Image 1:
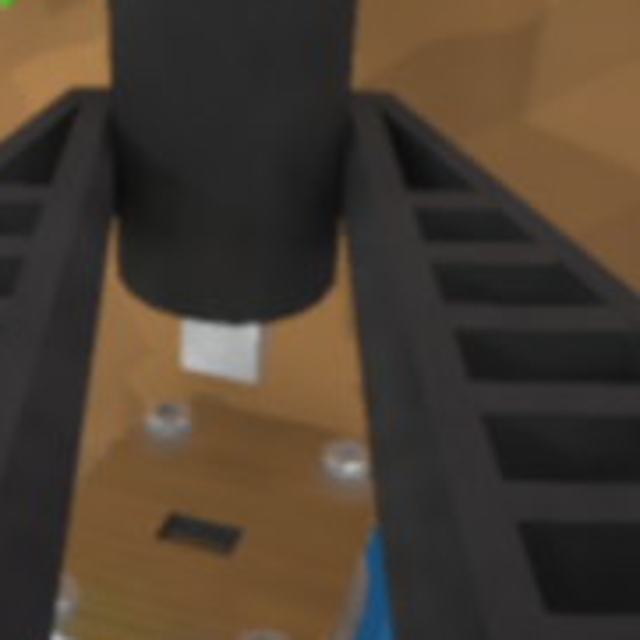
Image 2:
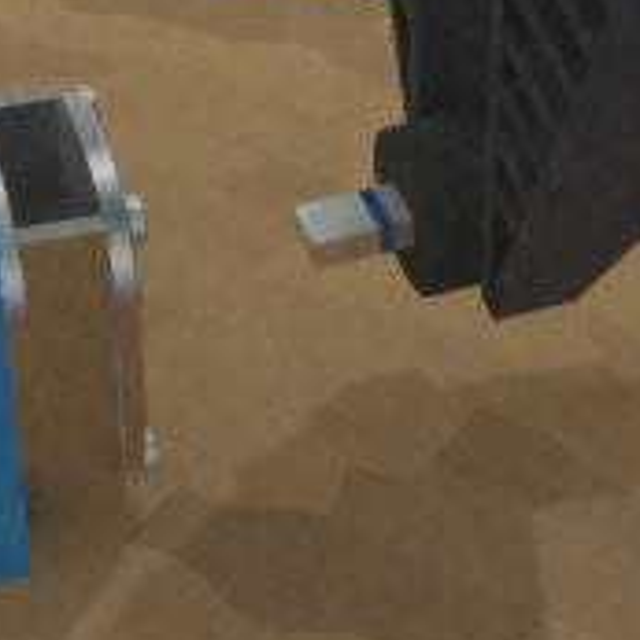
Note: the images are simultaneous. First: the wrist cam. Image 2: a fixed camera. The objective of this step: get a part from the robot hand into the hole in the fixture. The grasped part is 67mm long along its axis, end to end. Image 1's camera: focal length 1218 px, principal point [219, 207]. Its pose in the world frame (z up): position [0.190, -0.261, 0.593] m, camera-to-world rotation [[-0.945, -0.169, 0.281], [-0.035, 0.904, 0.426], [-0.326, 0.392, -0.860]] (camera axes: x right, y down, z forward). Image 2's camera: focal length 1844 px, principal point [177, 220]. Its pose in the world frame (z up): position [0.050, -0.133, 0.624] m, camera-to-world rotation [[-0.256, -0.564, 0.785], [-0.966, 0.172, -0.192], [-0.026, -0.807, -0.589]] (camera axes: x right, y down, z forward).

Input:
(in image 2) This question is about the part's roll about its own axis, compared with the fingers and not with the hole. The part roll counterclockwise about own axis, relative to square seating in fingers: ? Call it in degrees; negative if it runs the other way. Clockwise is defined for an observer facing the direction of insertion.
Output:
-18
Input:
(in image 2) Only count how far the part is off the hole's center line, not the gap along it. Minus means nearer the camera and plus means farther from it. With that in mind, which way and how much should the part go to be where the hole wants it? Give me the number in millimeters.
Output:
+2.6 mm
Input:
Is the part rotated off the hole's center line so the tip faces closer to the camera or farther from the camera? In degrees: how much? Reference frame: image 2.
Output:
4° farther
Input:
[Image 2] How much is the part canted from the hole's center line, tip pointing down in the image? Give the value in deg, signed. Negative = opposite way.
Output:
+4
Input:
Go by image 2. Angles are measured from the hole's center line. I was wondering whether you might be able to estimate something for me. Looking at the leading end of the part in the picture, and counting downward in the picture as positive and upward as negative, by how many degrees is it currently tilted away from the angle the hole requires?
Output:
+4°
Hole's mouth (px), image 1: [199, 533]
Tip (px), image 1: [224, 364]
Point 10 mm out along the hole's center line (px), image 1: [202, 463]
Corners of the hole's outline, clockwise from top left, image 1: [170, 510], [244, 529], [230, 558], [154, 538]
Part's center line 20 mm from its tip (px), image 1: [228, 202]
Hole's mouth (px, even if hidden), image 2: [108, 268]
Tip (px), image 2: [304, 238]
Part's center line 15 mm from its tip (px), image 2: [420, 209]
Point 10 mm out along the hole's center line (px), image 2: [187, 254]
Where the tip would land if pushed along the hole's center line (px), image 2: [112, 273]
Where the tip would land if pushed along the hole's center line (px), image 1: [216, 544]
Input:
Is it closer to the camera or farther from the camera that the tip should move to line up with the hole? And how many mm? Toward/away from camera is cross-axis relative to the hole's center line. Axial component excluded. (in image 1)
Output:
1.8 mm farther
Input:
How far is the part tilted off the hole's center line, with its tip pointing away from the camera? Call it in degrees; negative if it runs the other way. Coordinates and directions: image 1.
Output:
+5
